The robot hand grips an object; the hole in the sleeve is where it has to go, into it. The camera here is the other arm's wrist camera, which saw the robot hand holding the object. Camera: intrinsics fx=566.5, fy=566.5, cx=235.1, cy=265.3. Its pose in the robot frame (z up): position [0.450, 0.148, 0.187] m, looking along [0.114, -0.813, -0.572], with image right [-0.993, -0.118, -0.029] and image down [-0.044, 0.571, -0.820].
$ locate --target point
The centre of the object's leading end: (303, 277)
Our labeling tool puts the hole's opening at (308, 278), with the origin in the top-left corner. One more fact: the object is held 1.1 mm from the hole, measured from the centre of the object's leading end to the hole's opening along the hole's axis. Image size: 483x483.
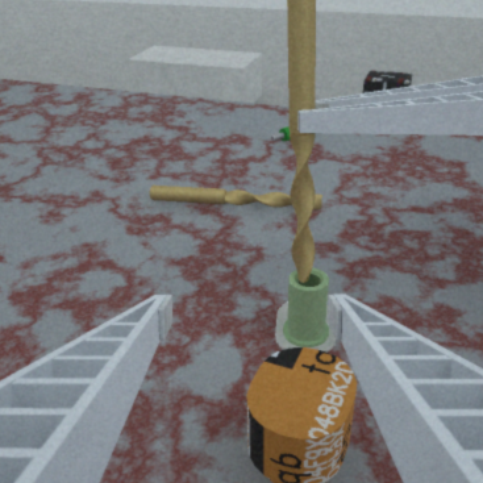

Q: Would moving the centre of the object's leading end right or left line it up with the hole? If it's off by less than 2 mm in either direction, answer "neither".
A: Right

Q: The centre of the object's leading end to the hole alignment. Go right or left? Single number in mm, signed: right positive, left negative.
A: 2.5
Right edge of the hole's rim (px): (320, 278)
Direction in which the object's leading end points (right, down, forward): [0.05, 0.91, 0.41]

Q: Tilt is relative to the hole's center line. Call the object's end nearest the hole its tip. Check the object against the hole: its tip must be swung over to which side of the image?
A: Left

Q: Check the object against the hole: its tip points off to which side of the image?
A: Right

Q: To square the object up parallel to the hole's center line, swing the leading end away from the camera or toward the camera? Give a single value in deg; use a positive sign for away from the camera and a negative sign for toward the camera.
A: 11

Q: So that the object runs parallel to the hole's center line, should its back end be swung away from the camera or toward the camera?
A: Toward
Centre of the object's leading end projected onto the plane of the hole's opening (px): (303, 279)
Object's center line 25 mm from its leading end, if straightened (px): (305, 230)

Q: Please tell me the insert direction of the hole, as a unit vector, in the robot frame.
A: [0.00, 0.00, -1.00]

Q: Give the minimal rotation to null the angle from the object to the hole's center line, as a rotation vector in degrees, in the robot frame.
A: [-11, -3, 0]
